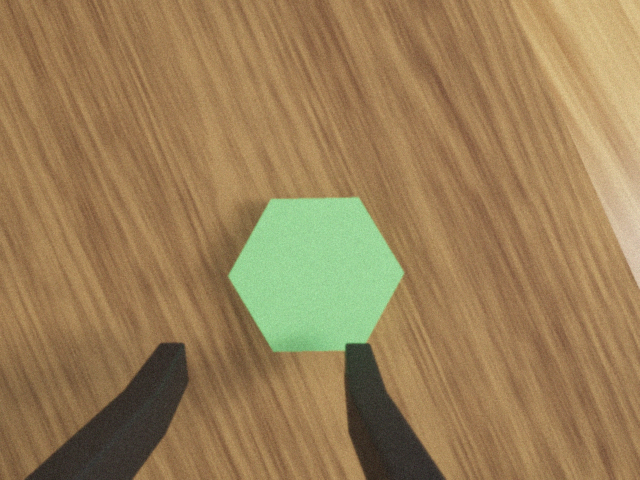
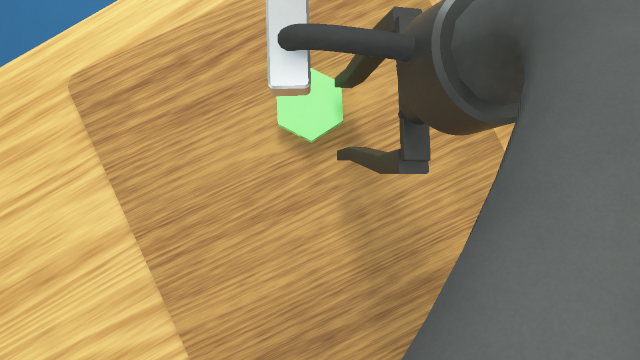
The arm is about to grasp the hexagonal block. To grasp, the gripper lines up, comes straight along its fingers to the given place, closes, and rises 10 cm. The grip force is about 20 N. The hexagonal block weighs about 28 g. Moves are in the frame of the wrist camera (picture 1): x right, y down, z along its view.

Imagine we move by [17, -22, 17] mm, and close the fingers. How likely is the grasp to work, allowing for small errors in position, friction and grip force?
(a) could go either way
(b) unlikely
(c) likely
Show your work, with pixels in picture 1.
Open fingertips: [249, 287] and [389, 287]
Their height above the table: 9 mm
Way in: a finger hits the hexagonal block at [246, 304].
Answer: b

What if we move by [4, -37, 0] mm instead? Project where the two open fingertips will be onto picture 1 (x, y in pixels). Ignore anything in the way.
[199, 248] and [357, 249]

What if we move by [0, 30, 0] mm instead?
[187, 458] and [344, 458]
